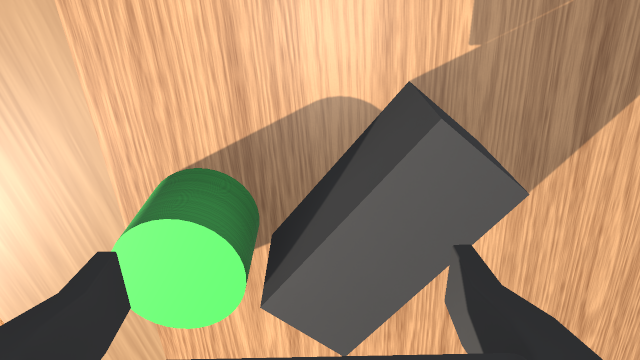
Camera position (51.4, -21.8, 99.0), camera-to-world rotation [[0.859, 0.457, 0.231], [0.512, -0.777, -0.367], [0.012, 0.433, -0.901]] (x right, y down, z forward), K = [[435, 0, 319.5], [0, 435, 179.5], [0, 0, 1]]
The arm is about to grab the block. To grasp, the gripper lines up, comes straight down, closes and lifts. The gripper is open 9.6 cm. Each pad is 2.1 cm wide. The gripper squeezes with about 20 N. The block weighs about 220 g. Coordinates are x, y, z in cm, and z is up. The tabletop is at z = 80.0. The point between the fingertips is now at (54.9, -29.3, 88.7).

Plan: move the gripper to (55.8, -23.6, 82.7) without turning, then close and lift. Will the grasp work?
No
